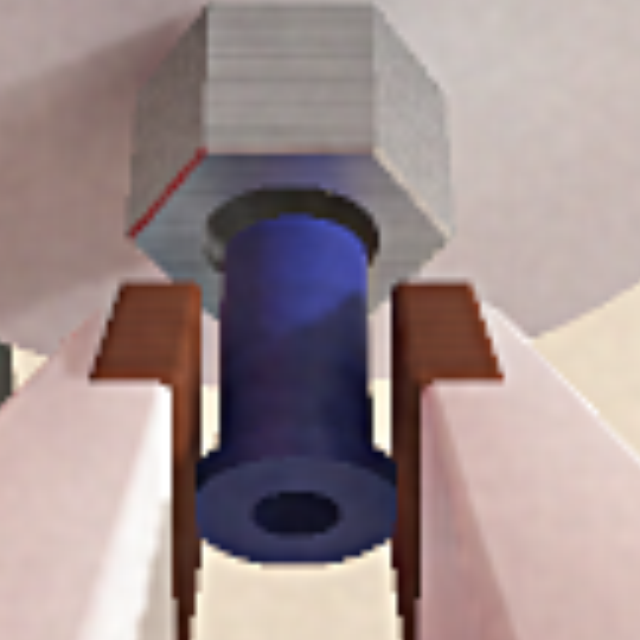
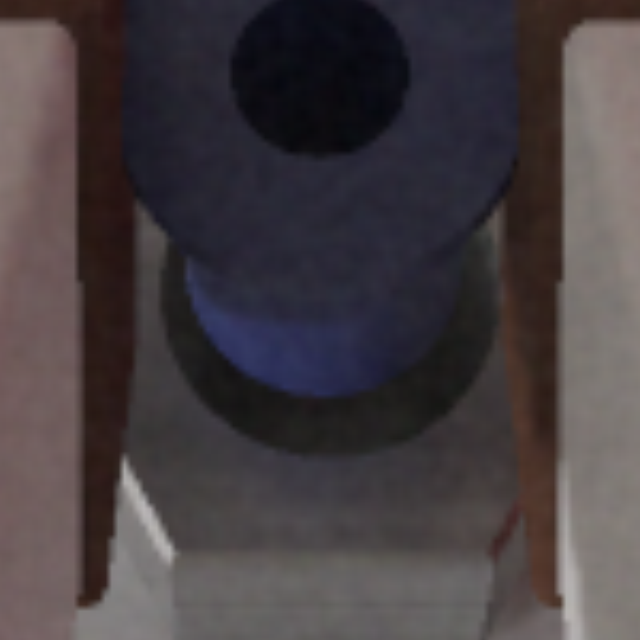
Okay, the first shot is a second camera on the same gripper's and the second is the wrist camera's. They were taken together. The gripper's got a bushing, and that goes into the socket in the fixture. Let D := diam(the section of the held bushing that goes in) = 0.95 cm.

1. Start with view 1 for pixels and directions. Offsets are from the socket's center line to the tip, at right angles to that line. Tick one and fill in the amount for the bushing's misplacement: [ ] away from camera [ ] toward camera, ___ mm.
Away from camera, 0.7 mm
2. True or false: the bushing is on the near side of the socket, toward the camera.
False
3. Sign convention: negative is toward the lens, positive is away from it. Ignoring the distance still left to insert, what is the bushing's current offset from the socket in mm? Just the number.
0.7
